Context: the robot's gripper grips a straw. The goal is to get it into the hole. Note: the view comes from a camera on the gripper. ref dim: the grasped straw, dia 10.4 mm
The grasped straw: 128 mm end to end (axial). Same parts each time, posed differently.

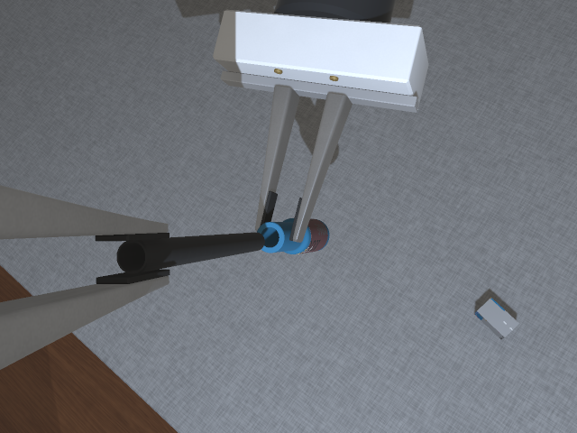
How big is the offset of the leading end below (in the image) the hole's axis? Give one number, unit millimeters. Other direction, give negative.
2
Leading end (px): [255, 241]
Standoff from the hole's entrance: 12 mm

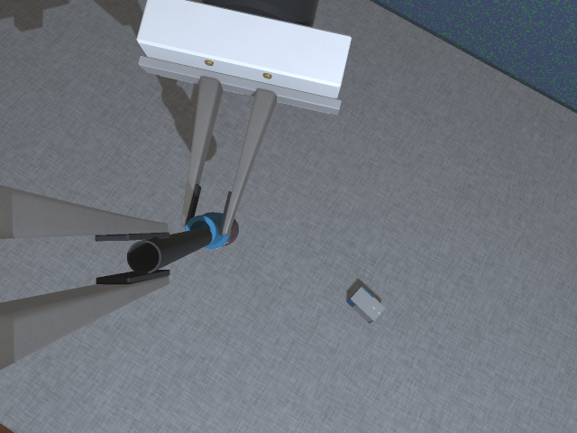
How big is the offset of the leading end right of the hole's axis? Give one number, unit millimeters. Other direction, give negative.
2
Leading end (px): [203, 237]
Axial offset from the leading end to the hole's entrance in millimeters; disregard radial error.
Unclear from nearly end-on: probably 0 to 10 mm. A look from the side would help.
